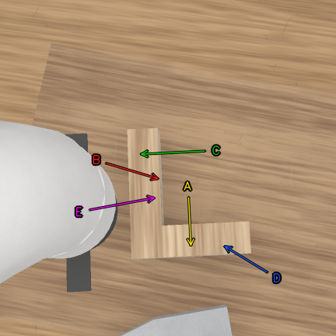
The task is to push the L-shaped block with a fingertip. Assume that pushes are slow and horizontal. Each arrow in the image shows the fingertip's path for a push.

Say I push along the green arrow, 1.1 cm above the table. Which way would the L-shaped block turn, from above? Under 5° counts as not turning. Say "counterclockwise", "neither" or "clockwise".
counterclockwise

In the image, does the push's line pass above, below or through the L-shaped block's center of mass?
Above it

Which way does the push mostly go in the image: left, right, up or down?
left

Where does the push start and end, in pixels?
From (204, 151) to (141, 154)
